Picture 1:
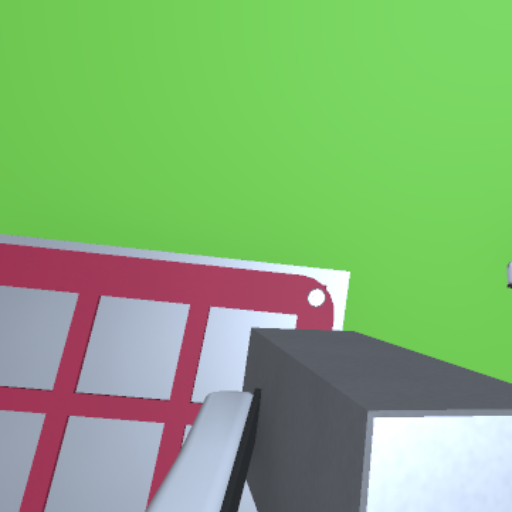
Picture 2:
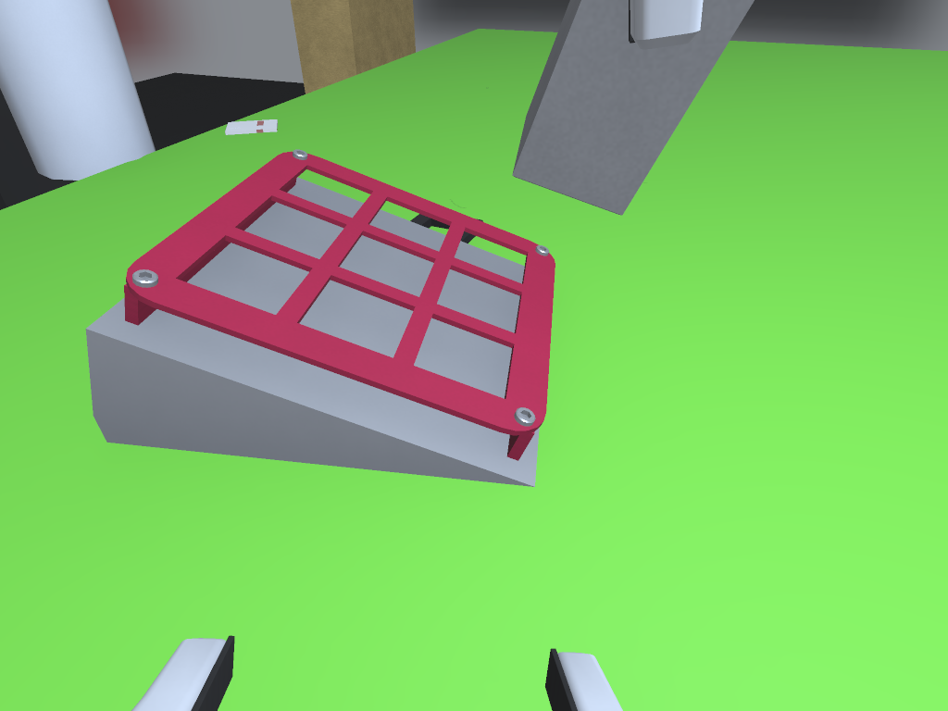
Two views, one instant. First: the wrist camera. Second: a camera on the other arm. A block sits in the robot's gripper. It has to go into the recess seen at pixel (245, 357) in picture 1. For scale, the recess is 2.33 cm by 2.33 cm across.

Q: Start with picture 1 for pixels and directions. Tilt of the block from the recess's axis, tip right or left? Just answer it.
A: left
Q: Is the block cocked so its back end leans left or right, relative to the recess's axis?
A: right
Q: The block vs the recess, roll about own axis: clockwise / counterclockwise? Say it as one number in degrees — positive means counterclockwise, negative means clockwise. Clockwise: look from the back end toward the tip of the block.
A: 3
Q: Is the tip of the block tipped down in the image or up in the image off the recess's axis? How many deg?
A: up, 2°
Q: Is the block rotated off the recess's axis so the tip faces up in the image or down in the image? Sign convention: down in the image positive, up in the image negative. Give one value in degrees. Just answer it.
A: -2
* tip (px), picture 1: (297, 385)
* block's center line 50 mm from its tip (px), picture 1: (381, 462)
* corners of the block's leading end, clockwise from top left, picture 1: (250, 327), (353, 330), (343, 443), (234, 446)
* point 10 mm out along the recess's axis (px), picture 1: (239, 361)
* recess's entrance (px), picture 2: (467, 353)
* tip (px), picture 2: (571, 164)
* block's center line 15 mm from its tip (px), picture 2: (610, 82)
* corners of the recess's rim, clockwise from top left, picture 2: (433, 313), (514, 343), (505, 399), (413, 365)
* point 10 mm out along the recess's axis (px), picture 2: (480, 323)
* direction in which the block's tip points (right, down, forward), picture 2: [-0.28, 0.57, 0.77]
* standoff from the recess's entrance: 57.9 mm
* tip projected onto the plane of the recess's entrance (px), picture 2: (463, 399)
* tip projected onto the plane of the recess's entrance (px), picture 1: (311, 356)
